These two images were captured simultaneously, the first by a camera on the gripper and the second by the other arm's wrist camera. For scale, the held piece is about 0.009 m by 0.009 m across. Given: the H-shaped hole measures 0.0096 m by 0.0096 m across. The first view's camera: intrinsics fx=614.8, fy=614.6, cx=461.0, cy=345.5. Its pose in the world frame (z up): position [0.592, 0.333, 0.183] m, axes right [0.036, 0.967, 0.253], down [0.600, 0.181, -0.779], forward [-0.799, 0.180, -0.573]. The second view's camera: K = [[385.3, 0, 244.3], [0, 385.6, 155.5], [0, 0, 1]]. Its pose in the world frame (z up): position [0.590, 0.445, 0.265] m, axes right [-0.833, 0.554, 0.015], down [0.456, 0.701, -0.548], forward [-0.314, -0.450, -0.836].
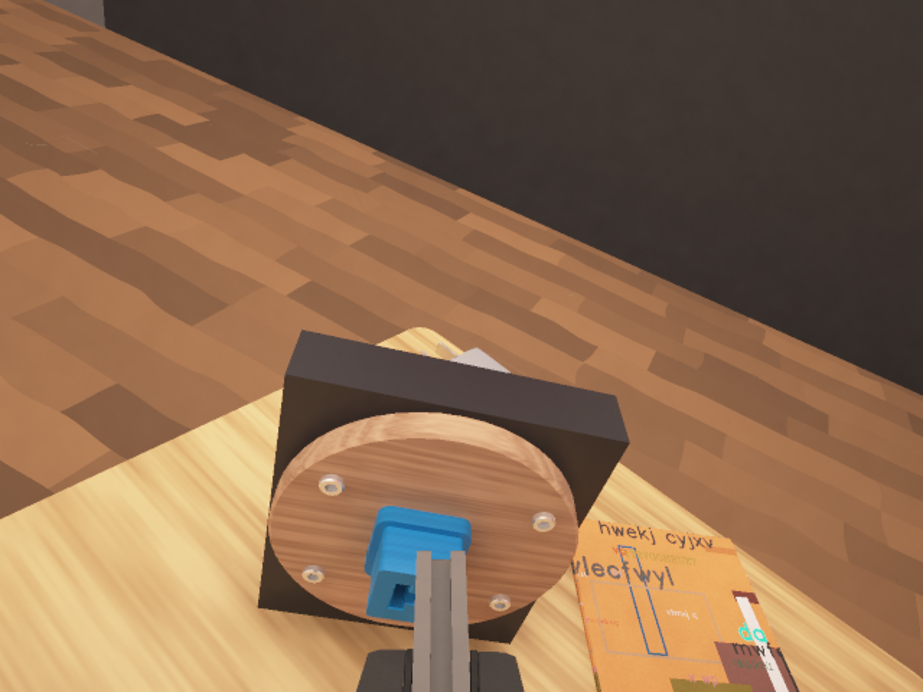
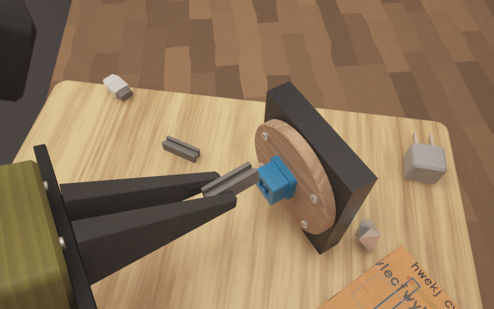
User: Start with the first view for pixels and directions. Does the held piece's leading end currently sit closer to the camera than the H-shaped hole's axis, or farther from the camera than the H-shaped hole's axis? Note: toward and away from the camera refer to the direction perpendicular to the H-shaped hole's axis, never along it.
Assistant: closer
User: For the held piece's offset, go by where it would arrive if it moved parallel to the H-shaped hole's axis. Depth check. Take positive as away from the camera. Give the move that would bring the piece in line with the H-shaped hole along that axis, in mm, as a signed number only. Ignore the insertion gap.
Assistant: +26.4
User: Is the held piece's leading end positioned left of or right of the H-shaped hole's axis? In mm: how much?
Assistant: 5.3 mm right
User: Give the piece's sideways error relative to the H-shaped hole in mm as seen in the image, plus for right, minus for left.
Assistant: +5.3 mm
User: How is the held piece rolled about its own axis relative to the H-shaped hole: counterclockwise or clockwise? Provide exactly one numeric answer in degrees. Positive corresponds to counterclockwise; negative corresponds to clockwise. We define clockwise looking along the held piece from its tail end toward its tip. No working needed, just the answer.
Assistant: +13
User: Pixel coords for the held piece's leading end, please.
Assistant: (440, 563)
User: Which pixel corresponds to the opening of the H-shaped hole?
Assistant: (413, 599)
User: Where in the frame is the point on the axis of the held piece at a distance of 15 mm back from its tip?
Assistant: (440, 641)
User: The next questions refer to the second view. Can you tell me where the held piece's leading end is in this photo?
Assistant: (254, 171)
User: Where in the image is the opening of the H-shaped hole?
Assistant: (263, 187)
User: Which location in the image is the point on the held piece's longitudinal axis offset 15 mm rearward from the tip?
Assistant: (231, 184)
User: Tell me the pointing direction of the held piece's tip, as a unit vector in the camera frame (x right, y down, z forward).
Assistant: [0.84, -0.46, 0.30]
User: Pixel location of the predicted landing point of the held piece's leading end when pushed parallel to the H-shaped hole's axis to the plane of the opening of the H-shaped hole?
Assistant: (266, 164)
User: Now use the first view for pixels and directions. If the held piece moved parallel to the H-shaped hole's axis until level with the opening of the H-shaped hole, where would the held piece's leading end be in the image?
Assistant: (442, 527)
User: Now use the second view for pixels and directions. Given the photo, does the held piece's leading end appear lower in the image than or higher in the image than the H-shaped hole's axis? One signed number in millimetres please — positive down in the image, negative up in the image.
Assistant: -11.0
